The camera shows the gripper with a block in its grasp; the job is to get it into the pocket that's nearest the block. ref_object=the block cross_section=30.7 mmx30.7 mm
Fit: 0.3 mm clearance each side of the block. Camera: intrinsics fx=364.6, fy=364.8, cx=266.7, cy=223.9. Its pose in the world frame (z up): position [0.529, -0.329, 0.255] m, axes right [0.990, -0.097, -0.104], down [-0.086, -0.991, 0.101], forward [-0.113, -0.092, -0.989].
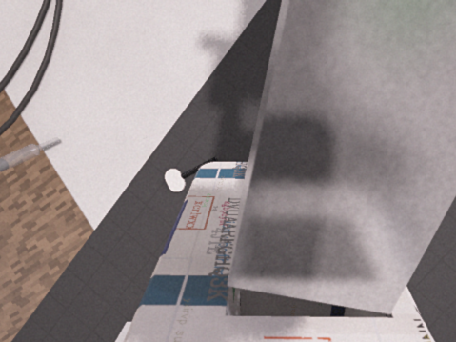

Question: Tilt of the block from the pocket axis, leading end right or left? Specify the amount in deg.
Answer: 12 deg left
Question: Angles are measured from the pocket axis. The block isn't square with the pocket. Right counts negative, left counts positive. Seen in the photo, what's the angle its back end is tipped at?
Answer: -12°
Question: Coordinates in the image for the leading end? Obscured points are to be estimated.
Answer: (303, 253)
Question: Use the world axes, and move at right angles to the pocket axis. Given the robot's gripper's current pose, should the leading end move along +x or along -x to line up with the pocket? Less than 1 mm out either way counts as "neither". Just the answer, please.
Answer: neither
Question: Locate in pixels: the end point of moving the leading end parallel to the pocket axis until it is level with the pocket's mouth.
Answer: (302, 265)
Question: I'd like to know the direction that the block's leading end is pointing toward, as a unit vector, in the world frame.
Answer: [-0.35, -0.85, -0.39]
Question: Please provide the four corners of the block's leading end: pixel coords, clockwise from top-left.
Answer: (241, 207), (353, 230), (385, 313), (230, 286)
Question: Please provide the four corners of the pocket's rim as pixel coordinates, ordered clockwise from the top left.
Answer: (237, 227), (358, 229), (393, 318), (225, 315)
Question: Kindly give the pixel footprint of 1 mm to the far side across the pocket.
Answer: 2.7
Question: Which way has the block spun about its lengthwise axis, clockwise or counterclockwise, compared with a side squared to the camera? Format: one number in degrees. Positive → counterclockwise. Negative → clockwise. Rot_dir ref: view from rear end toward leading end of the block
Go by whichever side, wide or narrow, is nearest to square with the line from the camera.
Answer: 15
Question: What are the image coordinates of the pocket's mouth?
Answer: (302, 265)
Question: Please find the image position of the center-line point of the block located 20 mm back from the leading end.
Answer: (331, 169)
